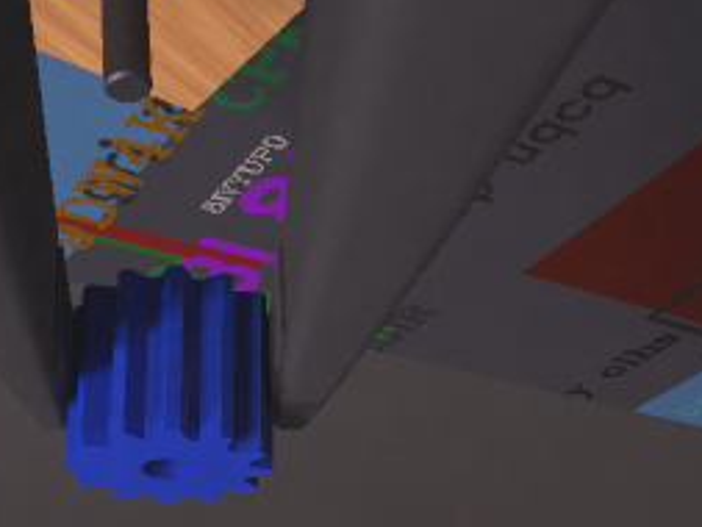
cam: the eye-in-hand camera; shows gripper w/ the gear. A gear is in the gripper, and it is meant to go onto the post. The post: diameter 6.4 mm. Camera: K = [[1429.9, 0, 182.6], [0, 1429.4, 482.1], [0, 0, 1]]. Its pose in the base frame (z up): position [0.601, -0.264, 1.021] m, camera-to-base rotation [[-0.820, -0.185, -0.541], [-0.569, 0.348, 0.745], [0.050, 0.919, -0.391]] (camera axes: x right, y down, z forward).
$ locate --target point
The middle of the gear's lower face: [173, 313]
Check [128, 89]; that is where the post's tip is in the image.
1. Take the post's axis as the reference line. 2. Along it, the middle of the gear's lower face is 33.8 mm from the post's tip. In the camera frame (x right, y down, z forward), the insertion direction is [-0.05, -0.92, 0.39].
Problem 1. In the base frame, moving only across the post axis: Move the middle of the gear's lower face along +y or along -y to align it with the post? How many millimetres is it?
+y, 2.5 mm

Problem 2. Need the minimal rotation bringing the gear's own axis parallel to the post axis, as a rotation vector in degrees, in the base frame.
[5, -2, 0]

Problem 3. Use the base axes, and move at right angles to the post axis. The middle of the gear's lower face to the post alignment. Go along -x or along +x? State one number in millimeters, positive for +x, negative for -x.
+3.6

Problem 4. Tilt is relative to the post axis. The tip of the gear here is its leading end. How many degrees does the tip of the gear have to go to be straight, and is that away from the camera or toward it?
3°, away from the camera

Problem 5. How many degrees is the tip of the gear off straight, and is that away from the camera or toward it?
3°, toward the camera

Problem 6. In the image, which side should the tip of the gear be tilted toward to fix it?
Left

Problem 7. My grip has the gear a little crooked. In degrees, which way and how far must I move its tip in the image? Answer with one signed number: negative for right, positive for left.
4°

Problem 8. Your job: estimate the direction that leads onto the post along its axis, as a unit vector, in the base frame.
[0.00, 0.00, -1.00]
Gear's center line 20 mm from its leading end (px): [169, 466]
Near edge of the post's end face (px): [127, 76]
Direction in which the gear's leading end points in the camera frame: [0.02, -0.94, 0.34]
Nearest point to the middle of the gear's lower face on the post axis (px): [137, 314]
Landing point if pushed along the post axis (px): [161, 88]
